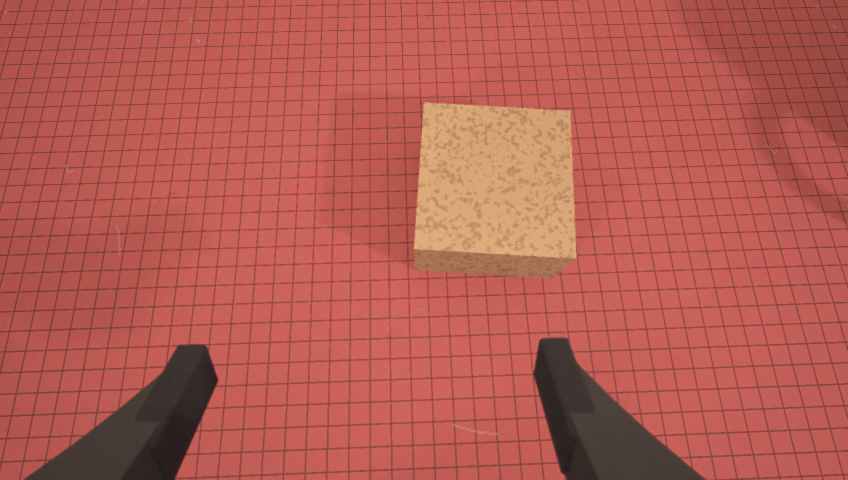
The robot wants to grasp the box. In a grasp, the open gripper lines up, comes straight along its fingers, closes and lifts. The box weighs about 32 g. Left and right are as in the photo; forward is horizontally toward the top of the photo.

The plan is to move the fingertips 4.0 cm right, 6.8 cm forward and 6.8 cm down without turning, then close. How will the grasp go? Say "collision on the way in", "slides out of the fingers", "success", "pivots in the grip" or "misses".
success
